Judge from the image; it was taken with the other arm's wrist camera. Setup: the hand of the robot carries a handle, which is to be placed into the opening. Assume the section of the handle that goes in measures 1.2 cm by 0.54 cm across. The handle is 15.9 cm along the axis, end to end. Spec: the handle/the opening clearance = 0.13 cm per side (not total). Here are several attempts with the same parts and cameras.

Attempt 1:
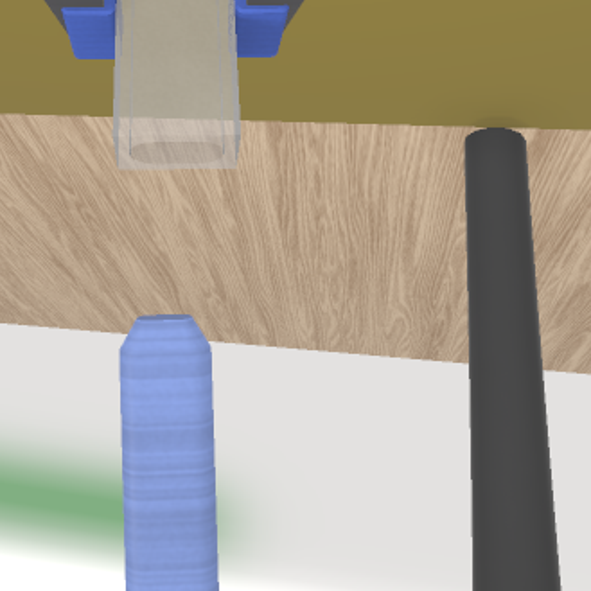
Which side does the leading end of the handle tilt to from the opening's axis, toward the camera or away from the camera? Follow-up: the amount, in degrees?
Toward, 26.4°
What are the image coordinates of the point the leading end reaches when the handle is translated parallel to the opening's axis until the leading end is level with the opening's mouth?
(163, 131)

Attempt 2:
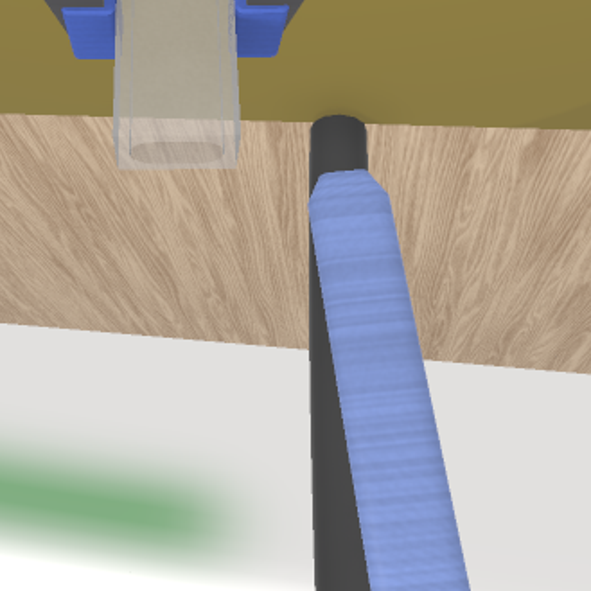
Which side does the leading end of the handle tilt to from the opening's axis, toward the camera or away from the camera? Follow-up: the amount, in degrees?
Toward, 4.9°
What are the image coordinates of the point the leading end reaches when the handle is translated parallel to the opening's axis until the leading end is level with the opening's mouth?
(340, 146)

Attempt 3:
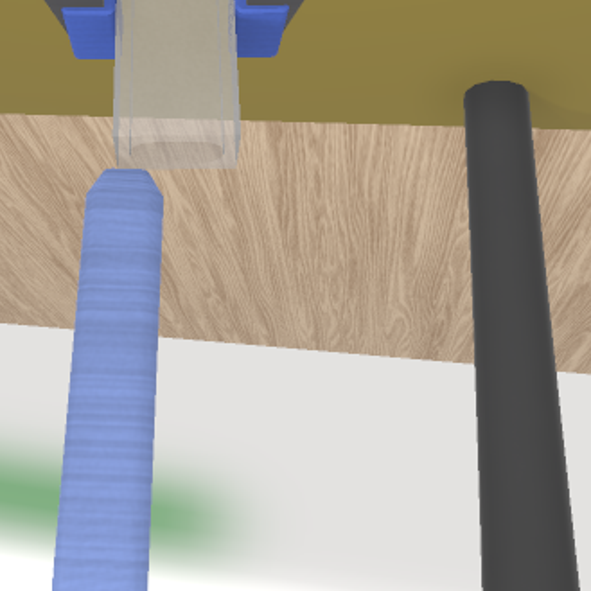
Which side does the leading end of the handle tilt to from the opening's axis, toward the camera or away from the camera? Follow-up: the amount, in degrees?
Toward, 0.2°
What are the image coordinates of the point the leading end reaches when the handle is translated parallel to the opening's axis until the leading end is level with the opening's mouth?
(126, 162)

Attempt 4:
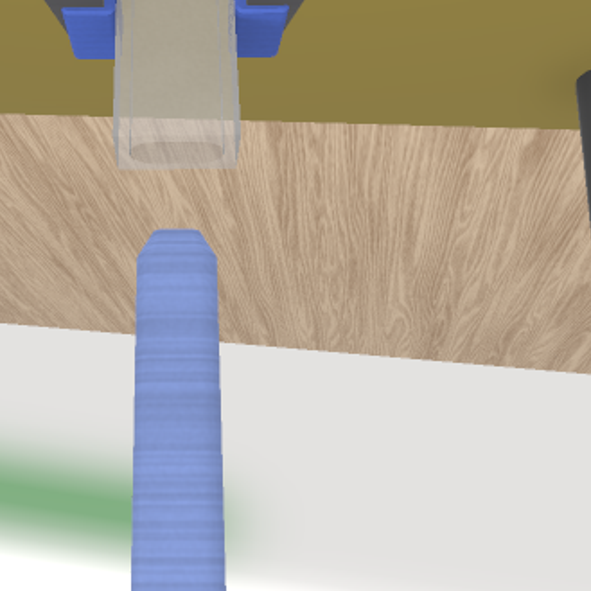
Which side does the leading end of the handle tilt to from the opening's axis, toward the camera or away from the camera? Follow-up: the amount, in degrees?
Toward, 0.8°
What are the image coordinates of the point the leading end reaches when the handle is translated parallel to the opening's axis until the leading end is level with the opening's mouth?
(175, 165)

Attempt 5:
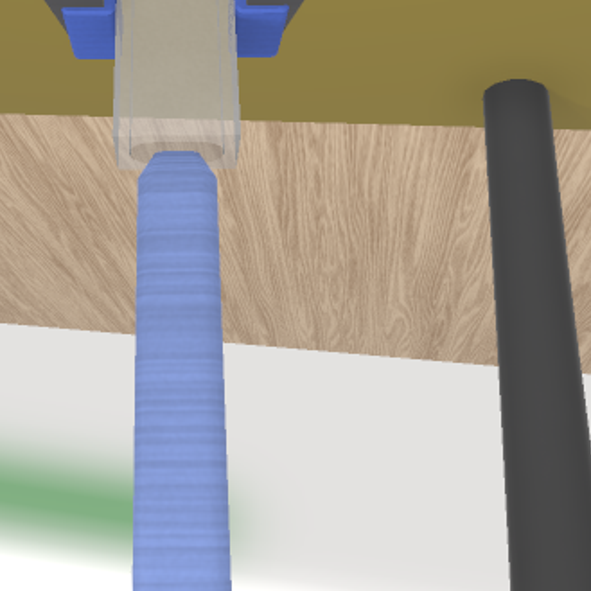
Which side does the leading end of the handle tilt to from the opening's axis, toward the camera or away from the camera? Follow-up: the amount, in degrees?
0.0°
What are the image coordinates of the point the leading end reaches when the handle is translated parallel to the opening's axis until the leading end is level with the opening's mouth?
(176, 153)
